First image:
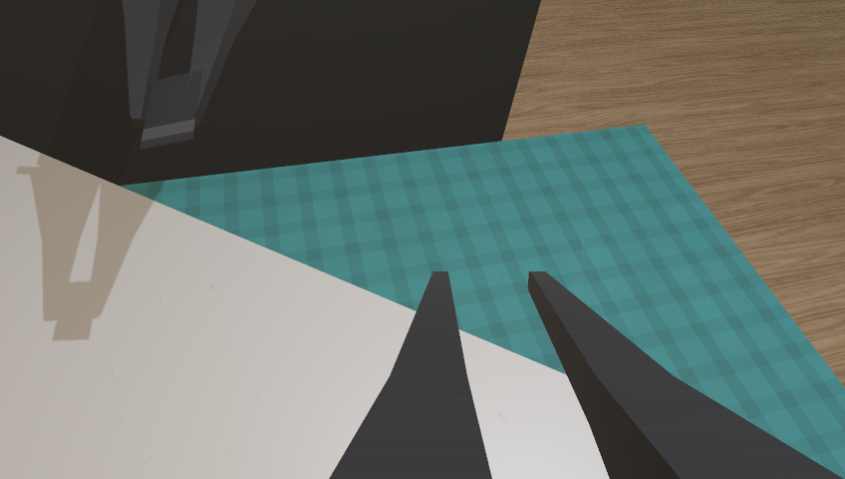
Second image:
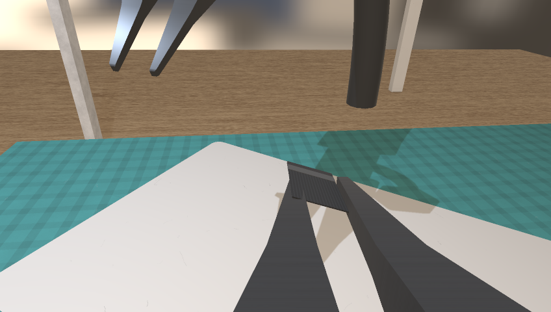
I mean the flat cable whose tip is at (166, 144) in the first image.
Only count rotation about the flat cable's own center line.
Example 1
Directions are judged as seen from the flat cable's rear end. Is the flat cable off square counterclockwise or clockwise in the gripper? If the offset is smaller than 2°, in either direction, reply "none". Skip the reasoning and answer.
Clockwise

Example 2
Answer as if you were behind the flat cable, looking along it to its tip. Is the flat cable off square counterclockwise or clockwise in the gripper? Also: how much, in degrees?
17° clockwise

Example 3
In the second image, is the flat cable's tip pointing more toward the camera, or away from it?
Away
